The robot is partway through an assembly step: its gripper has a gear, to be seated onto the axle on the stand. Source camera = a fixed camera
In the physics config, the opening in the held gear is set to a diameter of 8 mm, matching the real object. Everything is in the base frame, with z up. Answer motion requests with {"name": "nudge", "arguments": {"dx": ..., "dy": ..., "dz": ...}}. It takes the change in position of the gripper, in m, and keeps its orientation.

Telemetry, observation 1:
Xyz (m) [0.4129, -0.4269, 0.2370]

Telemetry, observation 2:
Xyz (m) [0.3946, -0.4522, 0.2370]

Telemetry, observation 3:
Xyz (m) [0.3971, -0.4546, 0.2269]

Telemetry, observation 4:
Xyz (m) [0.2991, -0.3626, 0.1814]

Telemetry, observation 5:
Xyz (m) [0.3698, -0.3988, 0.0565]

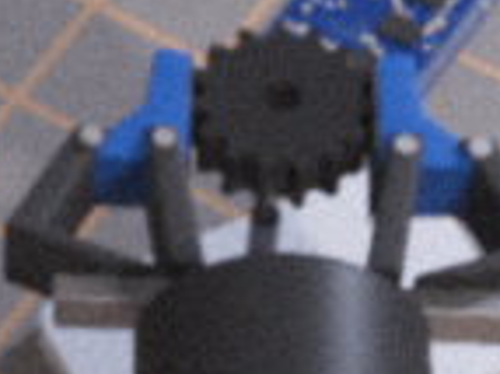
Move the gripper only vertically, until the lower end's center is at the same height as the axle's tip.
{"name": "nudge", "arguments": {"dx": 0.0000, "dy": 0.0000, "dz": -0.0294}}

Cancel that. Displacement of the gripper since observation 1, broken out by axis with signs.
[-0.0431, 0.0281, -0.1805]

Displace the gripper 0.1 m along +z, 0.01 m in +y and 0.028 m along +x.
{"name": "nudge", "arguments": {"dx": 0.0280, "dy": 0.0100, "dz": 0.1000}}
